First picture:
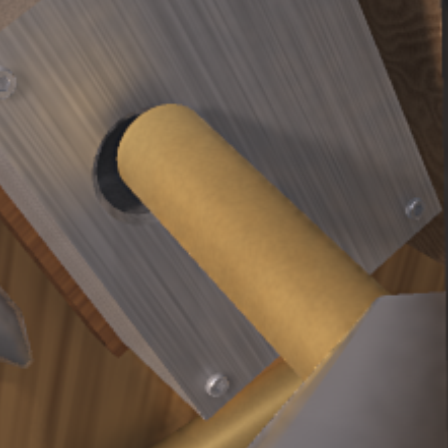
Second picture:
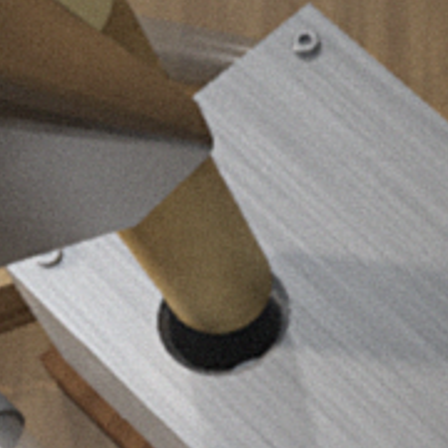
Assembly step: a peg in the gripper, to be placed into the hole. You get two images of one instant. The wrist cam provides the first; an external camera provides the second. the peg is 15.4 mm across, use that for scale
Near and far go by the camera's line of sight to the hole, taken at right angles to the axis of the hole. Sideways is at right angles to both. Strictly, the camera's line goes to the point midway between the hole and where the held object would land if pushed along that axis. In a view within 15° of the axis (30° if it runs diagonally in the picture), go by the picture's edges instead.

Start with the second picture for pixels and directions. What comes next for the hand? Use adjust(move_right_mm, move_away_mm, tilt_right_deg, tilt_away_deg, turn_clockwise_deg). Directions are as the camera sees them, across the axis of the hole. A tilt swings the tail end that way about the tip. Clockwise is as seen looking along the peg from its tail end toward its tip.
adjust(-1.4, -3.5, 3, 8, 0)
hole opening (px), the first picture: (149, 167)
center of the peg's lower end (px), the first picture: (163, 150)
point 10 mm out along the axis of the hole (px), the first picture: (180, 188)
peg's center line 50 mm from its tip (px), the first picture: (341, 332)
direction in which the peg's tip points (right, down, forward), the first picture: [-0.54, -0.57, 0.62]
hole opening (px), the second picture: (223, 315)
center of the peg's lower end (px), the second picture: (219, 282)
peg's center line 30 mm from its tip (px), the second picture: (170, 205)
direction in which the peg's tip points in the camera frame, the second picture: [0.01, 0.23, 0.97]
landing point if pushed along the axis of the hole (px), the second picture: (223, 292)
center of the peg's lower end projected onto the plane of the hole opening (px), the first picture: (152, 143)

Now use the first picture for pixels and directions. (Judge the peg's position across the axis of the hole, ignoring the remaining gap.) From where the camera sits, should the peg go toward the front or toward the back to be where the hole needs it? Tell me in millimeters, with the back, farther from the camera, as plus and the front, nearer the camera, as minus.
+1.8 mm

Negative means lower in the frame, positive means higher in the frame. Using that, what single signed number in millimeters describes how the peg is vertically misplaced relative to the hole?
+3.4 mm

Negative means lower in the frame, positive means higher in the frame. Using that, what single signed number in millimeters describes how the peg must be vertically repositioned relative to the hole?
-3.4 mm
